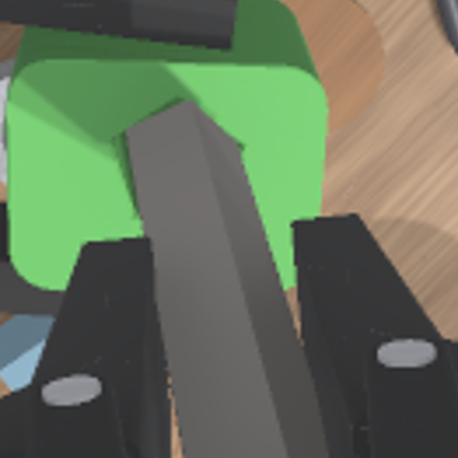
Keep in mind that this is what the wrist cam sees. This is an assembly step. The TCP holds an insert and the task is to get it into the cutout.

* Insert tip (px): (178, 151)
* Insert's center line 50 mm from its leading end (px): (232, 375)
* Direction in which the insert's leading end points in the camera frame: [-0.16, -0.51, 0.84]
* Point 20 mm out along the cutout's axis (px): (179, 221)
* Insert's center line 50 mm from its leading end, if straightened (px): (190, 324)

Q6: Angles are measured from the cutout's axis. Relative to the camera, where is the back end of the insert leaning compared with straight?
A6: Away from the camera

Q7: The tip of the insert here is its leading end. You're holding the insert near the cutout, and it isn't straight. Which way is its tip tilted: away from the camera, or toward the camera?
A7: toward

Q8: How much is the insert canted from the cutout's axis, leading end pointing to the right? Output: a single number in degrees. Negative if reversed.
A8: -5

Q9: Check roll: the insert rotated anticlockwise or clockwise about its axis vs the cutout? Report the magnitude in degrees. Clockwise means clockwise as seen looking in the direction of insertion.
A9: Clockwise, 9 degrees

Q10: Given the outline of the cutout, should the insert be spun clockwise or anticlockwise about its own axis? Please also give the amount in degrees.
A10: Anticlockwise, 9 degrees

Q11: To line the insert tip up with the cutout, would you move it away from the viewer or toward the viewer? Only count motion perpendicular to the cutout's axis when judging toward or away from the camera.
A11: Away
